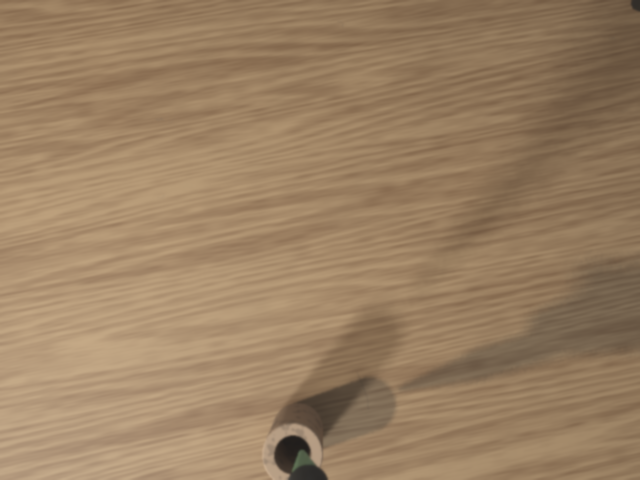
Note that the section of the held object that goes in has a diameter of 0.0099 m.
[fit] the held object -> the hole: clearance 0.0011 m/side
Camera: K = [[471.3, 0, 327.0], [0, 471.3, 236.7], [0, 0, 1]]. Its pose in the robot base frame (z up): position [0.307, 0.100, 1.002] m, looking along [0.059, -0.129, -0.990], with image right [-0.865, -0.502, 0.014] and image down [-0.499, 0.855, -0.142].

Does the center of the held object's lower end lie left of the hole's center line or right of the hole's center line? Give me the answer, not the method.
right
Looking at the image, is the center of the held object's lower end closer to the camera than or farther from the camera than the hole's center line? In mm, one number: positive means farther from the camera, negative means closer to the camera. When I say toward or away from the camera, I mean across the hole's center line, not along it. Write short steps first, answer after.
Tip at x=302, y=453, hole at x=292, y=454
Gap along the axis ≈ 8.0 mm
Pushed straight in, it lands at x=303, y=445
Its miss has a component of 10.6 px closer to the camera
Scale that way ≈ 3.24 px/mm
Offset = 10.6 / 3.24 = 3.3 mm
Answer: -3.3
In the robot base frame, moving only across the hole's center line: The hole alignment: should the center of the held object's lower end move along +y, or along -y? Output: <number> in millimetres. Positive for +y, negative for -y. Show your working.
Move right ≈ -2.9 mm, along [-0.93, -0.36, 0.00]
Move farther from the camera ≈ 3.3 mm, along [-0.36, 0.93, 0.00]
y: -2.9 × -0.36 + 3.3 × 0.93 = 4.1 mm
Answer: 4.1
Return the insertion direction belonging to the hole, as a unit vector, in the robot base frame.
[0.00, 0.00, -1.00]
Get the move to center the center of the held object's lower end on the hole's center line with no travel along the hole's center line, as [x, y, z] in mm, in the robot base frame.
[1.5, 4.1, 0.0]
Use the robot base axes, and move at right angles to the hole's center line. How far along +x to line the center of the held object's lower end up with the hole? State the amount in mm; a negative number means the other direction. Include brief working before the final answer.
Move right ≈ -2.9 mm, along [-0.93, -0.36, 0.00]
Move farther from the camera ≈ 3.3 mm, along [-0.36, 0.93, 0.00]
x: -2.9 × -0.93 + 3.3 × -0.36 = 1.5 mm
Answer: 1.5
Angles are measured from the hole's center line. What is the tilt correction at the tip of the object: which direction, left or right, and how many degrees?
Right, 5°
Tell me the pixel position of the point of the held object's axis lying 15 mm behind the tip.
x=304, y=470
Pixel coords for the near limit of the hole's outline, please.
x=295, y=435
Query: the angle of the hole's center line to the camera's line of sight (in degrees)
17 deg
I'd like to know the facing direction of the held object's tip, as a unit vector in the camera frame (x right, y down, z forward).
[-0.11, 0.13, 0.99]
